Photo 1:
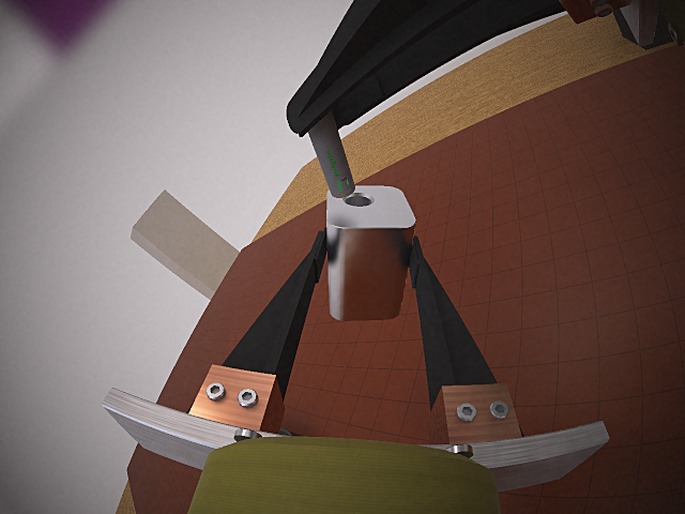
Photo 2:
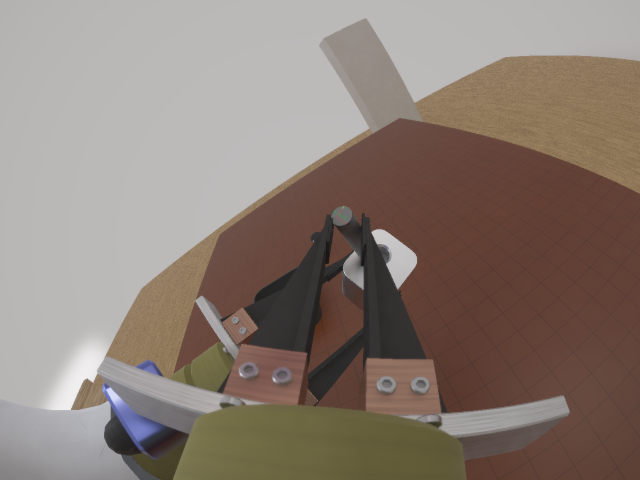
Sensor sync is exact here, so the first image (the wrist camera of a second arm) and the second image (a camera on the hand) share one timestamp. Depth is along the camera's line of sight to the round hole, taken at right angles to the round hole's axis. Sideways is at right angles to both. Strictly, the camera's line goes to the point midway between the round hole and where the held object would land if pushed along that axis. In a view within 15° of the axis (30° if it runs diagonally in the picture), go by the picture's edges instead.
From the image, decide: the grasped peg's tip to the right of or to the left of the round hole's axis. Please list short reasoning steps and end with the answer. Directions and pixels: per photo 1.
Tip at (343,189), round hole at (358,199)
Gap along the axis ≈ 7.8 mm
Pushed straight in, it lands at (342,206)
Its miss has a component of 15.4 px to the left
Scale that way ≈ 2.31 px/mm
Offset = 15.4 / 2.31 = 6.7 mm
Answer: Left
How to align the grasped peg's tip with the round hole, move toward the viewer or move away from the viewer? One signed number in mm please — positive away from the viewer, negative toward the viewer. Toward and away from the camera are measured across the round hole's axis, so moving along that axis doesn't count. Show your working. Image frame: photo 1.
Photo 1: tip at (343,189), round hole at (358,199)
Photo 2: tip at (365,251), round hole at (380,254)
Let g be the gap along the axis, d the offset away from photo 1's camera, and s the offset to the right in photo 1
s ≈ -6.6 mm
In photo 1 it looks 3.6 mm out along the axis: 0.9 g + 0.43 d + 0.01 s = 3.6
In photo 2 it looks -1.3 mm out along the axis: 0.39 g + 0.85 d - 0.34 s = -1.3
Solving: g = 7.8 mm, d = -7.7 mm
Answer: 7.7
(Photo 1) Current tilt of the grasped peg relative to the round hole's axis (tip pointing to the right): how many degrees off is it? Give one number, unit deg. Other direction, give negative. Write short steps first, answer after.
Tip at (343,189)
30 mm back along its center line: (321,125)
If it were straight, that would be at (343,117)
The difference has a component of 21.4 px to the left
At about 2.77 px/mm, that's 21.4 / 2.77 = 7.7 mm
Its back end leans asin(7.7 / 30) = 15° that way, so its tip points to the right
Answer: 15
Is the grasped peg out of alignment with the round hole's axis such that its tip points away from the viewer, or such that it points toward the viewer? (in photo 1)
Away
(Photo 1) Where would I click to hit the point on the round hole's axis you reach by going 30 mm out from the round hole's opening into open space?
(360,133)
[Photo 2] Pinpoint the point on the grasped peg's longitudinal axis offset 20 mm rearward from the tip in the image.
(356,236)
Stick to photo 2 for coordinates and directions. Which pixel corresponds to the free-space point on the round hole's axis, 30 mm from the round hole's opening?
(388,233)
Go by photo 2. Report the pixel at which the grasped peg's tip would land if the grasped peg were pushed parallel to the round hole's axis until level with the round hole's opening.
(364,255)
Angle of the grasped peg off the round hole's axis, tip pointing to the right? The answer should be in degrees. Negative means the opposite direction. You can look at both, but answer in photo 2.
19
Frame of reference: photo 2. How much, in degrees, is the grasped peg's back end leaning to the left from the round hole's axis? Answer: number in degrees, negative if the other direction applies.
19
